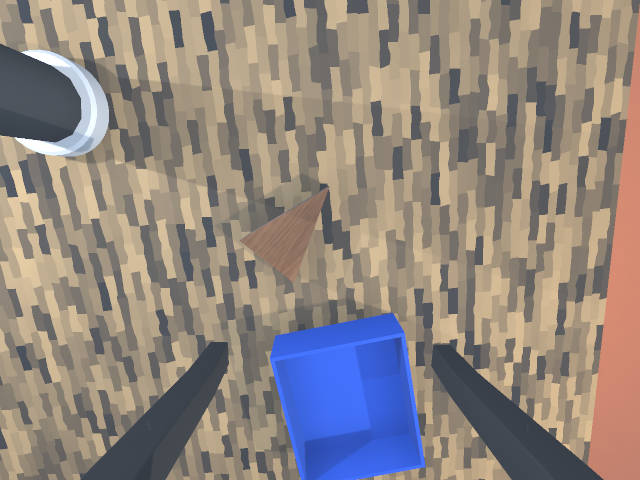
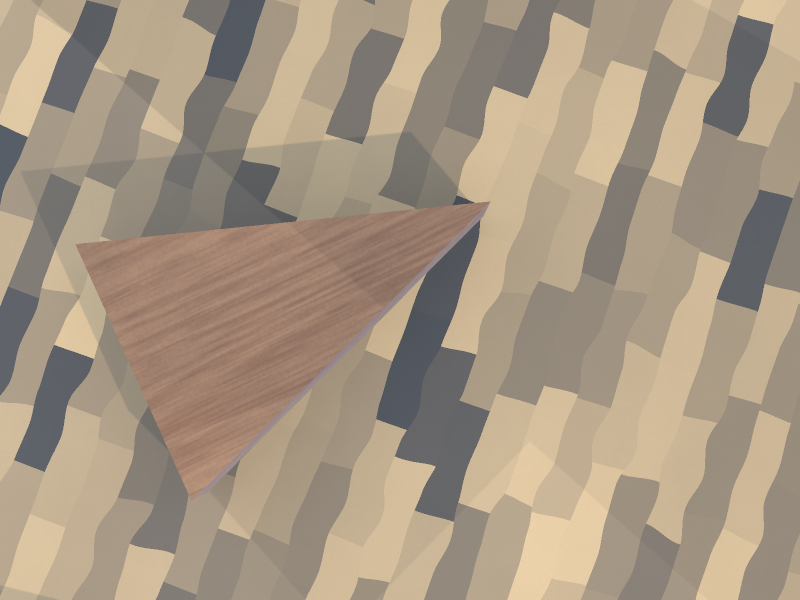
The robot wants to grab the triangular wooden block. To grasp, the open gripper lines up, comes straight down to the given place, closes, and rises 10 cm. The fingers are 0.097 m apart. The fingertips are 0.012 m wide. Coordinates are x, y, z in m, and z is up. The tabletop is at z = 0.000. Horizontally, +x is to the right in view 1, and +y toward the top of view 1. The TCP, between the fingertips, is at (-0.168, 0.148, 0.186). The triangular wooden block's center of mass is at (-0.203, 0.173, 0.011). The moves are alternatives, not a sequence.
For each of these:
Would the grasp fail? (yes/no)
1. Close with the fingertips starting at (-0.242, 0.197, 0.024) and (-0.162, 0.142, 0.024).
yes
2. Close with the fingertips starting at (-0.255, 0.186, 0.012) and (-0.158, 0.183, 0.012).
no
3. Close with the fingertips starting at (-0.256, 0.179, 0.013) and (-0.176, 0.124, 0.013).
no
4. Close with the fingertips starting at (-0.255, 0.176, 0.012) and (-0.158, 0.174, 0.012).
no
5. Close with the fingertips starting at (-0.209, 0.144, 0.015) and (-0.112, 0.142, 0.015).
yes
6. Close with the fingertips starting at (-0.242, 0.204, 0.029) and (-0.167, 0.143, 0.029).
yes
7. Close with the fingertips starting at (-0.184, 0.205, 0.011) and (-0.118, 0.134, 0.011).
yes
